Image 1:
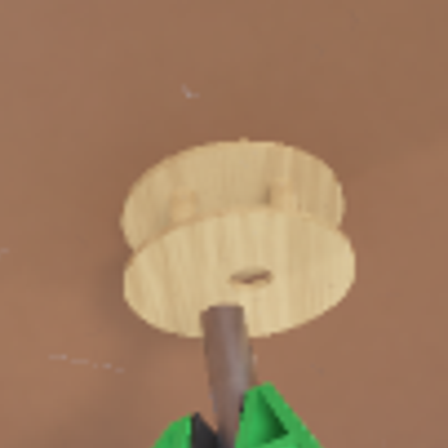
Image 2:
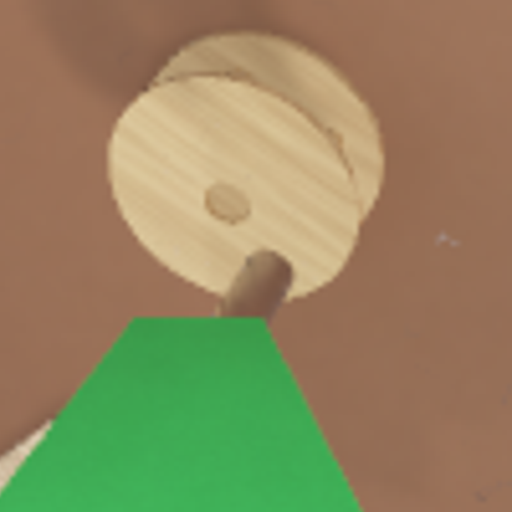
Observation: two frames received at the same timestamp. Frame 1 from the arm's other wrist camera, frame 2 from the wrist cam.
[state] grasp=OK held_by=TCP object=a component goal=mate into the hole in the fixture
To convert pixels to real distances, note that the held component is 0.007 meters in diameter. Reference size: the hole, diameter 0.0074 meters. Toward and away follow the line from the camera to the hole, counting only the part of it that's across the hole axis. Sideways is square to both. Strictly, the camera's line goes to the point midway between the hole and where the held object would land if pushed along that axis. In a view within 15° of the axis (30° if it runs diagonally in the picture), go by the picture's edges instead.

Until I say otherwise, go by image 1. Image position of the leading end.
(221, 315)
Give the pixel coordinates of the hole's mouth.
(250, 279)
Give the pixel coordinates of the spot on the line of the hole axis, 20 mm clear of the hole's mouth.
(263, 390)
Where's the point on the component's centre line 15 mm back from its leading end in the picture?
(238, 407)
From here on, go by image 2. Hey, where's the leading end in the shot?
(271, 269)
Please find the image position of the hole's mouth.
(227, 203)
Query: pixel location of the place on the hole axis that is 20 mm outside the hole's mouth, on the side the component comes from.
(171, 289)
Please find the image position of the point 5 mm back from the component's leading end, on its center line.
(256, 294)
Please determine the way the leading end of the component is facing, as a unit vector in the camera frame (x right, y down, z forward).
[0.39, -0.49, 0.78]
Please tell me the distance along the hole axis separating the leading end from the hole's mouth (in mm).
11.6 mm
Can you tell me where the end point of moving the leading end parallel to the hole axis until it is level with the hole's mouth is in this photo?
(298, 220)
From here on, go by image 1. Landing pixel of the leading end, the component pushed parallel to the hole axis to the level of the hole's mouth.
(216, 250)
